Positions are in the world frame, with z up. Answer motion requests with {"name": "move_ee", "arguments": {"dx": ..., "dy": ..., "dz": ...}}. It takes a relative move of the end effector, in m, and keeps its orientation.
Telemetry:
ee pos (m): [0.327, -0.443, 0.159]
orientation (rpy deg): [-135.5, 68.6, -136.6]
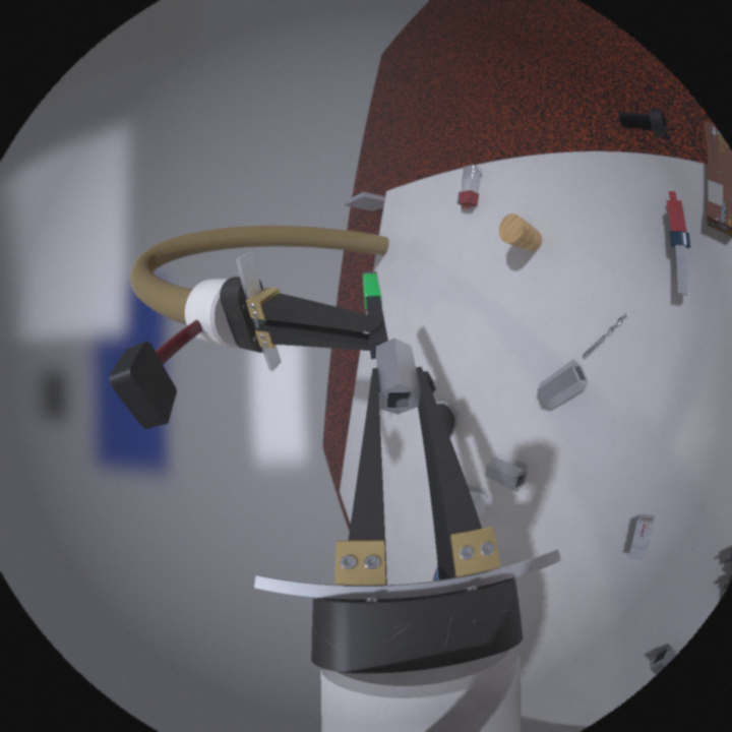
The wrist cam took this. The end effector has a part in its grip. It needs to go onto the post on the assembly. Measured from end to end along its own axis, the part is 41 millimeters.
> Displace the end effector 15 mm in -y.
{"name": "move_ee", "arguments": {"dx": 0.000, "dy": -0.015, "dz": 0.000}}
